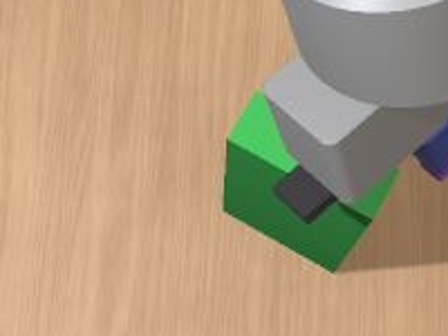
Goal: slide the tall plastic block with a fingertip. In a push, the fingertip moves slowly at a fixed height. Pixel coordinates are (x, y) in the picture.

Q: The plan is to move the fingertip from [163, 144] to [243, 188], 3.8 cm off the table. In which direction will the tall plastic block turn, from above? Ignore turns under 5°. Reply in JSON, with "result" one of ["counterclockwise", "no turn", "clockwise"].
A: {"result": "no turn"}
